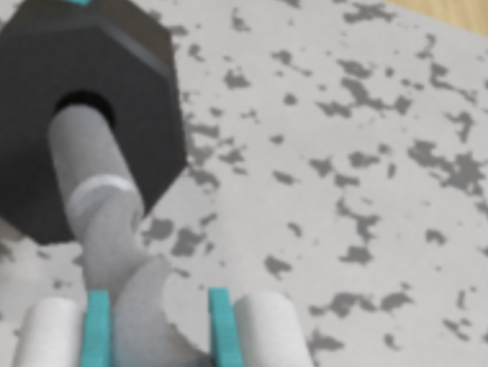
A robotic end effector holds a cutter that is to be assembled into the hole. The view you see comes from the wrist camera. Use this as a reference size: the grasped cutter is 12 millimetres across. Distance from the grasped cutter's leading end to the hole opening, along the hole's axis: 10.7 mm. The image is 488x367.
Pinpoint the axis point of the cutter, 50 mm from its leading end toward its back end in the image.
(104, 209)

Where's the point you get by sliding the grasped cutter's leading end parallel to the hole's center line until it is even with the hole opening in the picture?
(80, 121)

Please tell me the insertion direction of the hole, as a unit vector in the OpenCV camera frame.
[0.00, -0.30, 0.95]

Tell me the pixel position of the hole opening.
(83, 121)

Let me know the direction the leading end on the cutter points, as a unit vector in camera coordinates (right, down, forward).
[-0.14, -0.30, 0.94]

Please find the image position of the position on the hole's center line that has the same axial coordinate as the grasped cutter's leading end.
(80, 134)

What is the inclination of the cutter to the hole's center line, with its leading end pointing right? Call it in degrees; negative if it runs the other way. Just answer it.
-8

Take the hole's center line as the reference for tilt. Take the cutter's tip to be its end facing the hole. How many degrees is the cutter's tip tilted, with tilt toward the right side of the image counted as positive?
-8°

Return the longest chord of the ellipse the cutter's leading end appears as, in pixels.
48 px

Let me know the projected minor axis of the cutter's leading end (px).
47 px

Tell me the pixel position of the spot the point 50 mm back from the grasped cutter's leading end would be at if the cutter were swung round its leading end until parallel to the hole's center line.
(60, 211)

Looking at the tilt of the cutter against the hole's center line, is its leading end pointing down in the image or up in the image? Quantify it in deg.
0 degrees
